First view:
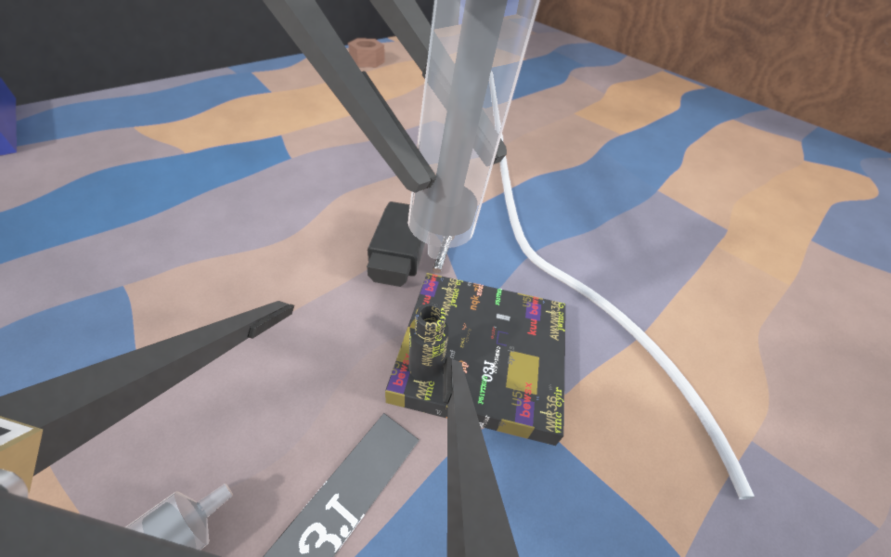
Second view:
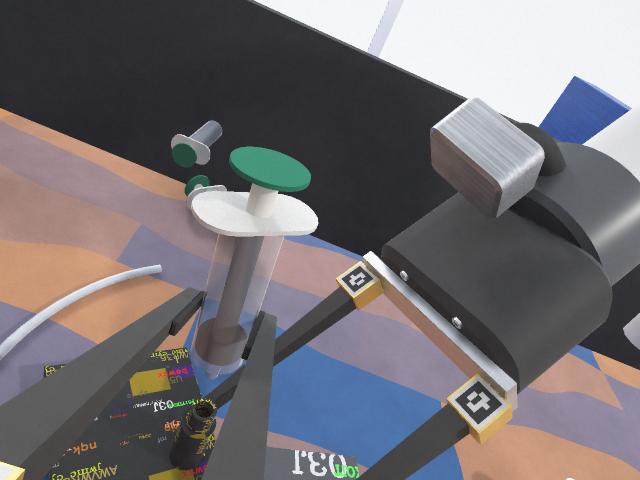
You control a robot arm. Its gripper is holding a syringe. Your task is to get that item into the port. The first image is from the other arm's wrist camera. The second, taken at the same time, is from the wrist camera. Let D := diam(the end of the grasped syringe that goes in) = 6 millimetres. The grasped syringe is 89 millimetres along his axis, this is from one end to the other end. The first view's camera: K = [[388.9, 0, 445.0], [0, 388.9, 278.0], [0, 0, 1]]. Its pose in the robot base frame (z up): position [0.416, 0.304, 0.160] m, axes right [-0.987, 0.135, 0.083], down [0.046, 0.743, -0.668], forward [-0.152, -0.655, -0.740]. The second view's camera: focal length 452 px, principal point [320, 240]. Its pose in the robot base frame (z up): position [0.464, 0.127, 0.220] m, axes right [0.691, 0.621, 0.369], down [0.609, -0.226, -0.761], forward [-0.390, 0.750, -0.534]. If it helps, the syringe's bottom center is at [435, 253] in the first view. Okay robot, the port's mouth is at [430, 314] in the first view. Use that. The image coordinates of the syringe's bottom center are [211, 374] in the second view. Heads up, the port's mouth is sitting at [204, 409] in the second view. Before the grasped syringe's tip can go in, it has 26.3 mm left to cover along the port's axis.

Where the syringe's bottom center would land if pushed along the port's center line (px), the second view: [195, 413]
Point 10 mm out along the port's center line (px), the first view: [432, 296]
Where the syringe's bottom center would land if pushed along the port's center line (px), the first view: [430, 305]
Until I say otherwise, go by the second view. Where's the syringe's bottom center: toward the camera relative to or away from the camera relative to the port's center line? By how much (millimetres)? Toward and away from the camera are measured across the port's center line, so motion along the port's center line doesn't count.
Toward, 3.0 mm
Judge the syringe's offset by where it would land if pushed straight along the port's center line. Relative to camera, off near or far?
Near
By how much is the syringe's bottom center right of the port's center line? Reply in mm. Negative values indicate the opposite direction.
-2.6
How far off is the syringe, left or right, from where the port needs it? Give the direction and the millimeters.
2.6 mm left
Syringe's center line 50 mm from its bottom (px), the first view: [468, 91]
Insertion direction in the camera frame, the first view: [-0.08, 0.67, 0.74]
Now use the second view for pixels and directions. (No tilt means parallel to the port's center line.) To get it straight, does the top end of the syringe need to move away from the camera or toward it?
Toward
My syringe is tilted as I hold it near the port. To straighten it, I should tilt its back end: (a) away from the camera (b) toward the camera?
b
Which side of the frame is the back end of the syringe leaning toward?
Left
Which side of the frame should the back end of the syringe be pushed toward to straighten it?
Right
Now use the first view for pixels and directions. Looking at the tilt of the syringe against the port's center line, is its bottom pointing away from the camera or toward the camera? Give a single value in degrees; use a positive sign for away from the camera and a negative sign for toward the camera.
-1
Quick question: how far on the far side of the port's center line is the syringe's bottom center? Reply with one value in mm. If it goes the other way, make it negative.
+3.9
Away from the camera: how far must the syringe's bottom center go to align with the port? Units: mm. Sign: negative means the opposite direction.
-3.9
